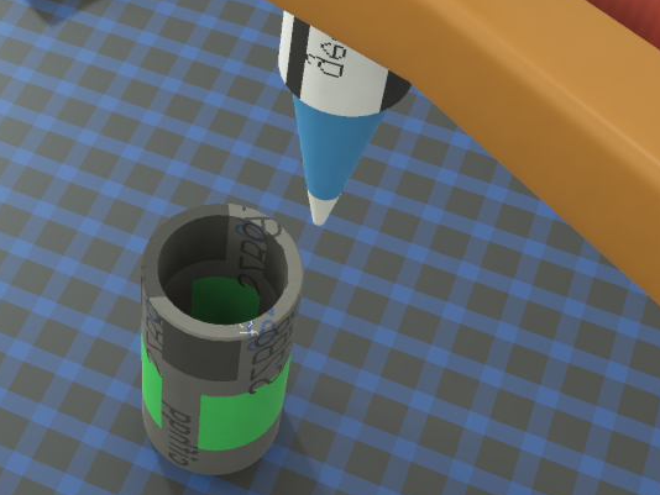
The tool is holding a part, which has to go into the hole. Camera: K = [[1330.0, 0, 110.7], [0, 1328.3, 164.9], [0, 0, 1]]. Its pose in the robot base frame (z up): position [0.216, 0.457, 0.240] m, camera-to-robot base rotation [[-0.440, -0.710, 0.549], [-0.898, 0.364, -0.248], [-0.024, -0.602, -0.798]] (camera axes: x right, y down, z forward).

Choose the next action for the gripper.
Shift the part 13.9 mm left and 6.8 mm farther from the camera. Then slide it straight in.
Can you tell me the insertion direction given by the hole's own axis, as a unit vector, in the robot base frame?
[0.00, 0.00, -1.00]
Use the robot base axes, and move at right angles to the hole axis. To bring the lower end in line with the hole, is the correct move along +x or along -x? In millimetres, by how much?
+x, 13.6 mm
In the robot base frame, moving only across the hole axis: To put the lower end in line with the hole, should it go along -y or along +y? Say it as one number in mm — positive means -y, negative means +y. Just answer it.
-7.2
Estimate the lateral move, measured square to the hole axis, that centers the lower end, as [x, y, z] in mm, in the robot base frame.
[13.6, 7.2, 0.0]
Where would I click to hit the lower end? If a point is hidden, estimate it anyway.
(318, 220)
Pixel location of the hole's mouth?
(222, 268)
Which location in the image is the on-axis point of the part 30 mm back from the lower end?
(342, 88)
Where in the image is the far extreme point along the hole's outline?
(230, 215)
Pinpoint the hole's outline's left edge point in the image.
(158, 259)
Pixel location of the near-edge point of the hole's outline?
(214, 324)
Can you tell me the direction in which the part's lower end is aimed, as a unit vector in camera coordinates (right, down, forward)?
[0.02, 0.60, 0.80]
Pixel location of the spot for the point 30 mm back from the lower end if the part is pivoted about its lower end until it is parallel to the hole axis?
(342, 88)
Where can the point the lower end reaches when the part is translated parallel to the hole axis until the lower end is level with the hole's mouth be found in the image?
(302, 314)
